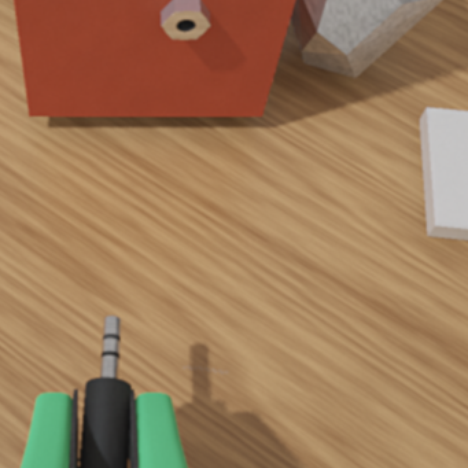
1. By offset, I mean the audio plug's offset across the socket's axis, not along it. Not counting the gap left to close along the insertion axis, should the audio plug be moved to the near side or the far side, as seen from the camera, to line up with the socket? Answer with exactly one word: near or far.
near
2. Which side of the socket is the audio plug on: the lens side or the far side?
the far side
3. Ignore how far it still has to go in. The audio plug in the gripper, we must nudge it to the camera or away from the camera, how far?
To the camera, 14 mm.
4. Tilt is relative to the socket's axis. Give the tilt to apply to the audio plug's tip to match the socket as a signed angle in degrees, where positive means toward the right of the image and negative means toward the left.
-3°
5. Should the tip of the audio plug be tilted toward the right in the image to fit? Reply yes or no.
no
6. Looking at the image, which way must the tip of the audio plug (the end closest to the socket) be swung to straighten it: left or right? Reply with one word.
left
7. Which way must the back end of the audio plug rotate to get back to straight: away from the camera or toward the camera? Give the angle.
Away from the camera, 7°
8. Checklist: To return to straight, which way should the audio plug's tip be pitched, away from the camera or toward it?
The tip should be pitched 7° toward the camera.
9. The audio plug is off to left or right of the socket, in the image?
Left
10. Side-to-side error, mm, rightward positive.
-16 mm
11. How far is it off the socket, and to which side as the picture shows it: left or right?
16 mm to the left
